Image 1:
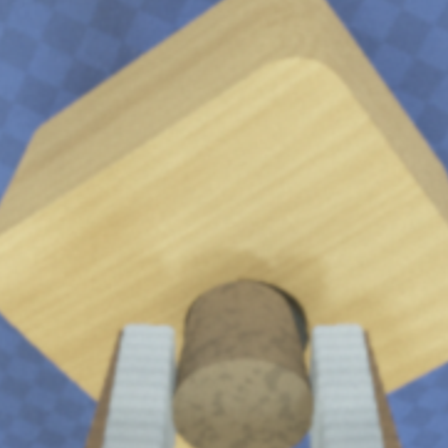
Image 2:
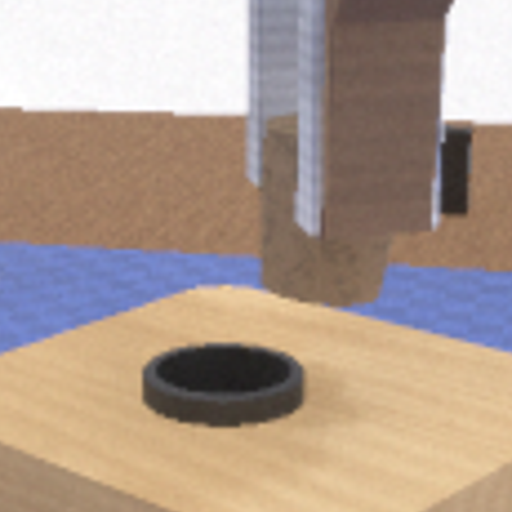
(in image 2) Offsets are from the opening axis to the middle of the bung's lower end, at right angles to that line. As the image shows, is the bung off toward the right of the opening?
Yes

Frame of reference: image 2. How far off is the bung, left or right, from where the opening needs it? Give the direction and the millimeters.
14.6 mm right

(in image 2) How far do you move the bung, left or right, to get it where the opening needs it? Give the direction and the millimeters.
14.6 mm left

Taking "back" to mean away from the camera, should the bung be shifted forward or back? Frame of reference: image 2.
forward

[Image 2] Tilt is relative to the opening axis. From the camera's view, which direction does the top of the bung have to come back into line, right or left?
Left

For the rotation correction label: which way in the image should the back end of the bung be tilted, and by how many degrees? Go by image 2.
Left, 5.5°
